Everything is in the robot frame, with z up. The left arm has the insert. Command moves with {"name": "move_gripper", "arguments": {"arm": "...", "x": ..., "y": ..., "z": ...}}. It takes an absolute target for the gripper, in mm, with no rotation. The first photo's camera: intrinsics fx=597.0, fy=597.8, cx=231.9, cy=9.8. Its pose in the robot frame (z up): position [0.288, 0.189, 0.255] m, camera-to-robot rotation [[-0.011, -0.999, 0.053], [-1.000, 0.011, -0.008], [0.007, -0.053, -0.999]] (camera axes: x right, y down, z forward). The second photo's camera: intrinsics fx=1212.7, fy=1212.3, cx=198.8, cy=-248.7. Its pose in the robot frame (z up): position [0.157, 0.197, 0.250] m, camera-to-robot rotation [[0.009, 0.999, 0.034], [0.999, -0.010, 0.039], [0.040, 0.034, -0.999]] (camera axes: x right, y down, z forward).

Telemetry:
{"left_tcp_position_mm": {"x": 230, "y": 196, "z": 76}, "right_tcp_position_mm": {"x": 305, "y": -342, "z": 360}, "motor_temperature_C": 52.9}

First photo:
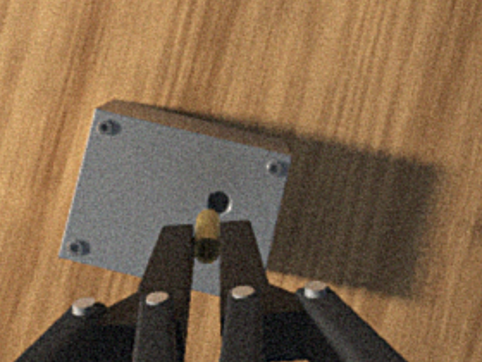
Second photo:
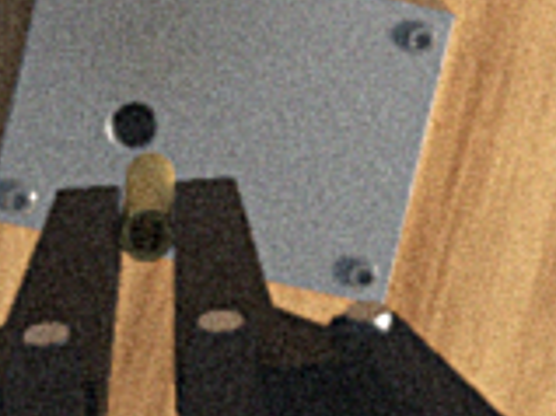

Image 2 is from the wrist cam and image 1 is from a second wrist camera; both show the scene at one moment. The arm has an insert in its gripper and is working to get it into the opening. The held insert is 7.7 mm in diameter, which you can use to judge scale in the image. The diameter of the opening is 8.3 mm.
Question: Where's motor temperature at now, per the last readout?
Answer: 52.9 C
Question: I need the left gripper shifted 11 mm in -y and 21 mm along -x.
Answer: {"name": "move_gripper", "arguments": {"arm": "left", "x": 209, "y": 185, "z": 76}}
